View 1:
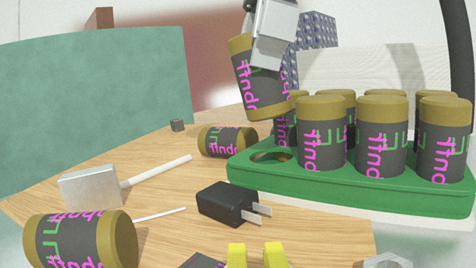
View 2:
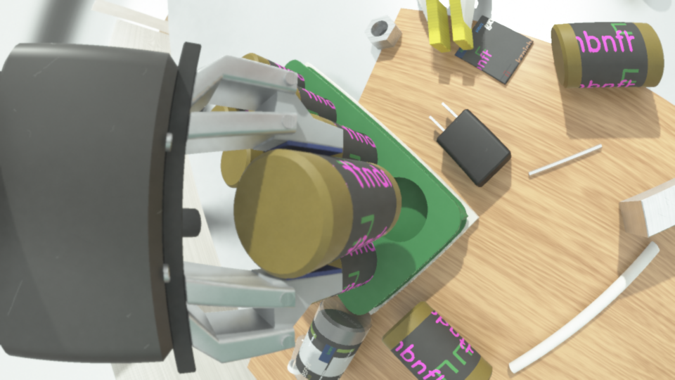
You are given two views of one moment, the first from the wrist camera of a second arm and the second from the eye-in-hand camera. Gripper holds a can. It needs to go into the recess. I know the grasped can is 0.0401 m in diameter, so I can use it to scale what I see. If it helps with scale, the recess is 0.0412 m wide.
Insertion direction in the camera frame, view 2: [0.60, 0.06, 0.80]
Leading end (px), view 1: [270, 116]

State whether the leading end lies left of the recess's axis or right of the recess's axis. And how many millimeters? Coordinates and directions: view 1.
1.9 mm right

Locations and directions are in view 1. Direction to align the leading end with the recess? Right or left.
Left
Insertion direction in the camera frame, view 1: [0.11, 0.96, 0.24]
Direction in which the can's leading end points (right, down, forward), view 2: [0.48, -0.02, 0.88]
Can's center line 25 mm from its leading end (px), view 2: [342, 205]
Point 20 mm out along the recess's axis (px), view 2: [382, 209]
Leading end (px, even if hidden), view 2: [365, 201]
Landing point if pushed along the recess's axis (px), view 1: [273, 157]

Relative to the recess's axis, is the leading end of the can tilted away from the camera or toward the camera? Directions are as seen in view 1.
Toward

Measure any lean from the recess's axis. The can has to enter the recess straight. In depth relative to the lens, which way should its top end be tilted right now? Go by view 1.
Toward the lens
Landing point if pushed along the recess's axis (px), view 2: [395, 203]
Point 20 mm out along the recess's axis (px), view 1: [269, 134]

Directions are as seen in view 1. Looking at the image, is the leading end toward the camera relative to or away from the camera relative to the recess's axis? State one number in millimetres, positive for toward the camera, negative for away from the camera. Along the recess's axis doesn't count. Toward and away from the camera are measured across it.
3.9

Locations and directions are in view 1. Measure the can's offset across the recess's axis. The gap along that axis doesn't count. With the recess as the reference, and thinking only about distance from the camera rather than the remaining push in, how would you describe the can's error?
Closer to the camera than the target
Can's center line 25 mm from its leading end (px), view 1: [263, 87]

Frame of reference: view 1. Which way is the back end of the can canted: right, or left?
It's canted left.

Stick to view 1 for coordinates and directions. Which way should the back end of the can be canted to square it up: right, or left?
It should be canted right.
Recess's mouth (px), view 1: [271, 155]
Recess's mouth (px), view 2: [396, 209]
